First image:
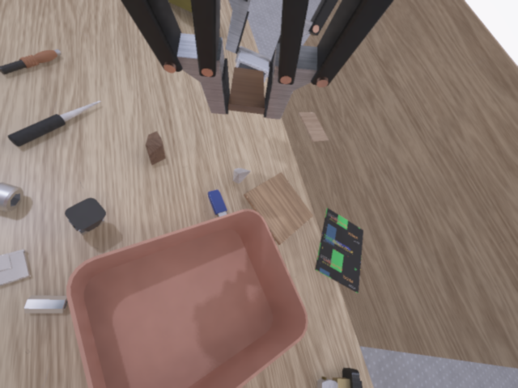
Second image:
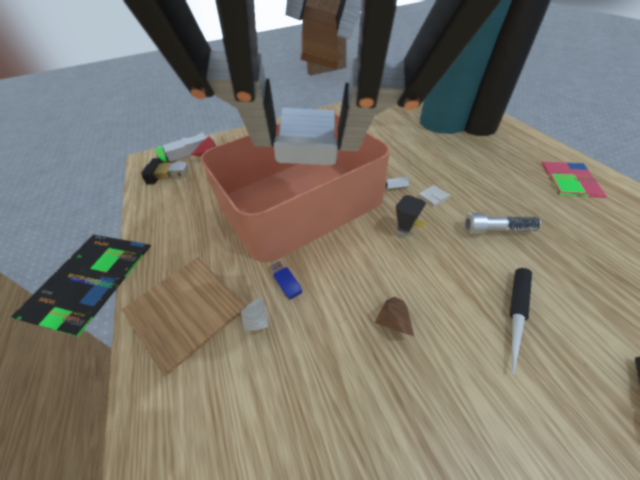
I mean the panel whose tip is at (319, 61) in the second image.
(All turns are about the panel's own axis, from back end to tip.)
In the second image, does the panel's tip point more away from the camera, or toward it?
toward

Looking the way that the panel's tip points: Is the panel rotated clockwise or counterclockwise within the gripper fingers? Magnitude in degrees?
2.9° clockwise
